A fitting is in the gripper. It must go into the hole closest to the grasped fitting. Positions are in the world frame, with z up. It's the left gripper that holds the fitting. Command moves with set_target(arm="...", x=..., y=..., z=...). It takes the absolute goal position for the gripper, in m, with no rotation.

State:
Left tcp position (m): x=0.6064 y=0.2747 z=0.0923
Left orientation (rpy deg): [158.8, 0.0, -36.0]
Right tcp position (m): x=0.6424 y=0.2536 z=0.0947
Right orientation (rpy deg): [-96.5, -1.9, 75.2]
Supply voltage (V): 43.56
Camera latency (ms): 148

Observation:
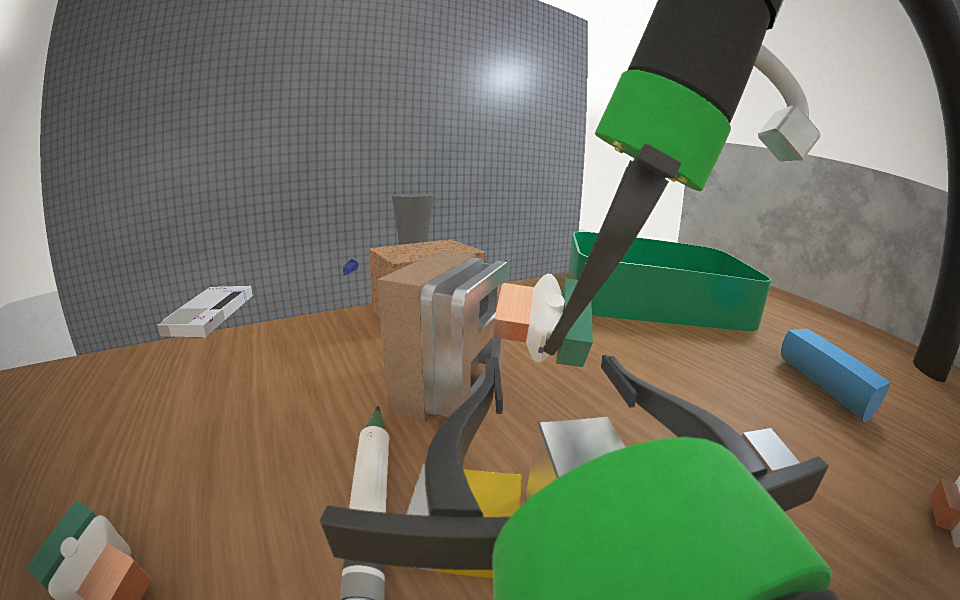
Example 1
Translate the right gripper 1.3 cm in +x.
set_target(arm="right", x=0.6554, y=0.2536, z=0.0947)
